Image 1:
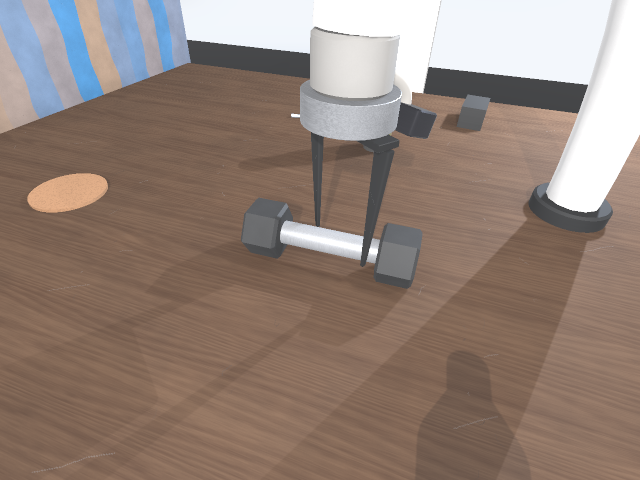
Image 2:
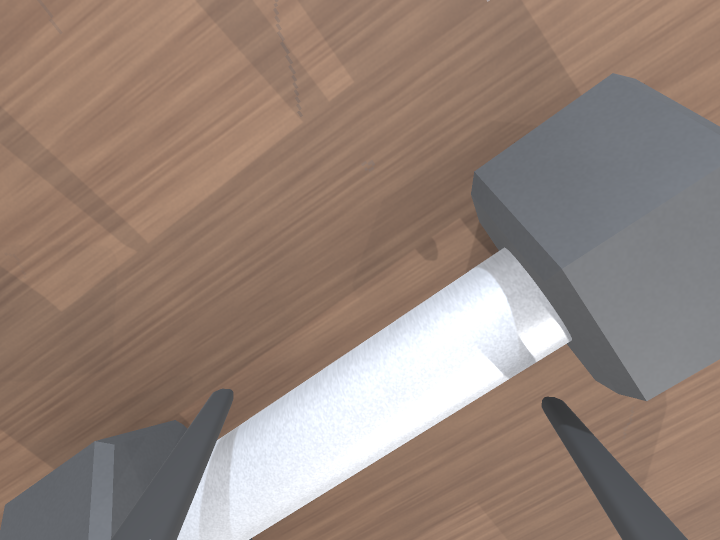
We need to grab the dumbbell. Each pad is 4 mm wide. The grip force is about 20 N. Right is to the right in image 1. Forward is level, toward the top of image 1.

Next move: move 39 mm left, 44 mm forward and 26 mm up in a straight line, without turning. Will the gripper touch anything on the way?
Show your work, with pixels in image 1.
Path of the gripper's tip: [338, 244] to [301, 197]
Height above the table: 26 mm to 53 mm
Nothing is in the way.
Answer: No
